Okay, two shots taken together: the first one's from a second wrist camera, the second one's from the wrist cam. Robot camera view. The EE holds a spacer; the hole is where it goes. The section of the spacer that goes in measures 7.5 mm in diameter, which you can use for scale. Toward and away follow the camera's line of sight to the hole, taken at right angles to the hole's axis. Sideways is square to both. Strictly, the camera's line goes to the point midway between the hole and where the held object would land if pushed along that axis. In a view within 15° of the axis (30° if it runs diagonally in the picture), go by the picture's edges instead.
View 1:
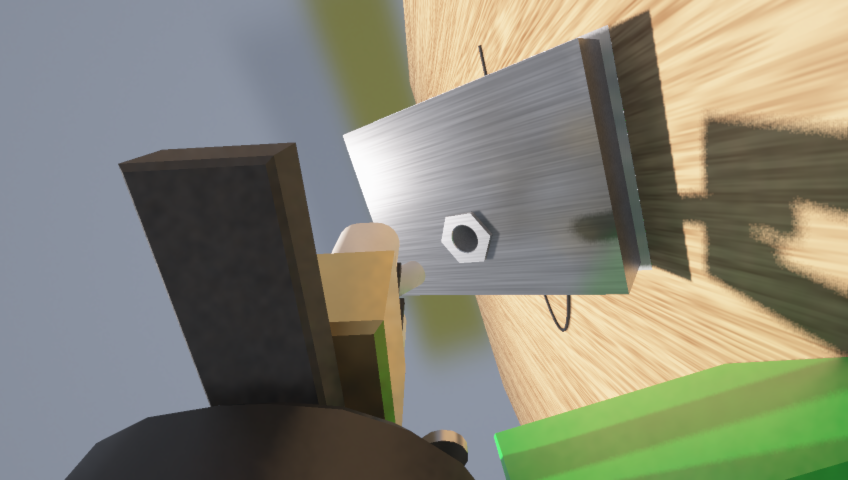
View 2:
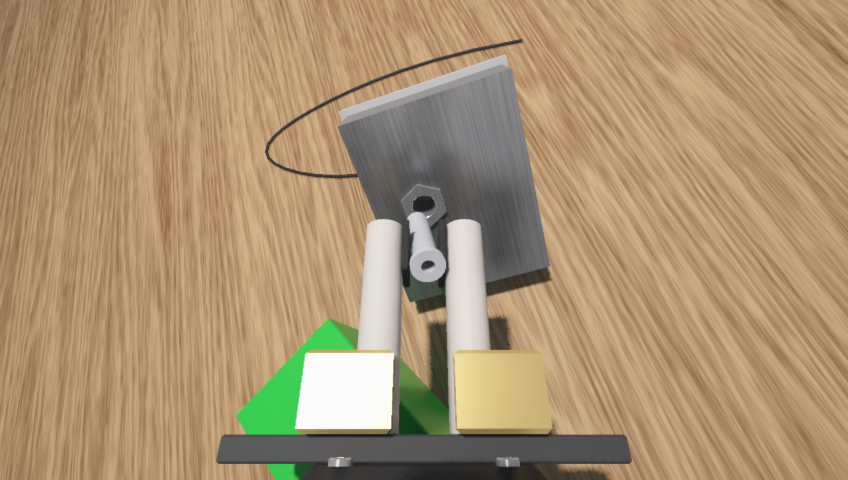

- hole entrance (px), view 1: [464, 239]
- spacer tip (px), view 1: [415, 273]
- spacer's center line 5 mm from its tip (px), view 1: [404, 278]
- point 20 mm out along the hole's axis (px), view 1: [430, 264]
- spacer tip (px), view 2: [417, 222]
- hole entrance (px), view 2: [424, 206]
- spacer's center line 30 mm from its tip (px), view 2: [427, 263]
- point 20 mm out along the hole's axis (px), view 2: [424, 228]
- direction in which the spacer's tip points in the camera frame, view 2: [-0.11, -0.43, 0.90]
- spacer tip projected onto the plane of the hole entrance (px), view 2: [417, 198]
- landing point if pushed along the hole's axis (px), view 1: [454, 243]
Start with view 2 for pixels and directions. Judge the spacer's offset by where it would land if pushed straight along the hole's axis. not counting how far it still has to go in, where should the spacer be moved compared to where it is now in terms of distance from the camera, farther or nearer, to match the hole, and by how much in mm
farther, 3.7 mm
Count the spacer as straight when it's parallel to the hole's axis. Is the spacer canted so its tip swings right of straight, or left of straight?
Left
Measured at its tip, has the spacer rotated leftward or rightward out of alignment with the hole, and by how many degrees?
Leftward, 6.5°
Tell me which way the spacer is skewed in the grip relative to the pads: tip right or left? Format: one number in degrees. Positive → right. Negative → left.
-6.5
